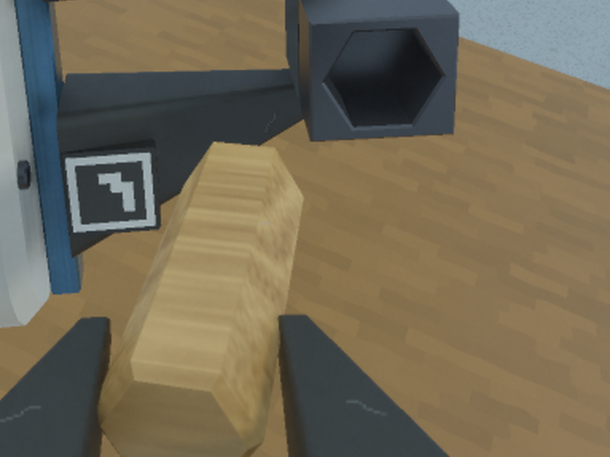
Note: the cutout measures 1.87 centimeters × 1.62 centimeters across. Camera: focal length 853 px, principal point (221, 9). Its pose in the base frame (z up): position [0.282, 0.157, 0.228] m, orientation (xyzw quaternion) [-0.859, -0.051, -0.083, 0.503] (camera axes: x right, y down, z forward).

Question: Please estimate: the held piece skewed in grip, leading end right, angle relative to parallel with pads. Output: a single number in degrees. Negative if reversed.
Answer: 12
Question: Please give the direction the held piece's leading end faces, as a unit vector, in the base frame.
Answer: [0.20, 0.97, -0.11]
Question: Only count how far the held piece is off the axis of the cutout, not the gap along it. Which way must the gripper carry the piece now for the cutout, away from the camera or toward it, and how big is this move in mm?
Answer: Toward the camera, 4.8 mm.
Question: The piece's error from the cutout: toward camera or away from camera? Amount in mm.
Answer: Away from camera, 4.8 mm.
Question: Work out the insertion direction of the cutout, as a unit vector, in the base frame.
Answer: [0.00, 0.98, -0.19]
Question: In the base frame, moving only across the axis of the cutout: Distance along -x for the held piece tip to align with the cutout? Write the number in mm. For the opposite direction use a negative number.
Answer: -19.7
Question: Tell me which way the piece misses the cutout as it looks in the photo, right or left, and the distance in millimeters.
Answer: Left, 24.9 millimeters
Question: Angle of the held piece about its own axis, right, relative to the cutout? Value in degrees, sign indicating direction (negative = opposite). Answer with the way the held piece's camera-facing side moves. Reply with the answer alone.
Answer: 3
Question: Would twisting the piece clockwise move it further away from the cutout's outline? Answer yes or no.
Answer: Yes
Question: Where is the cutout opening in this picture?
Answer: (383, 80)
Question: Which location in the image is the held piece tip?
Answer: (244, 186)
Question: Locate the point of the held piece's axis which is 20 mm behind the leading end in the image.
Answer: (220, 271)
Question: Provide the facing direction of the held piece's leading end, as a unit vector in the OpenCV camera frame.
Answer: [0.18, -0.35, 0.92]
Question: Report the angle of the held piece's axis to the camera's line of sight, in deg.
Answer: 33
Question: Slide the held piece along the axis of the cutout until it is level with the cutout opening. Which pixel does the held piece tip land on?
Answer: (240, 150)
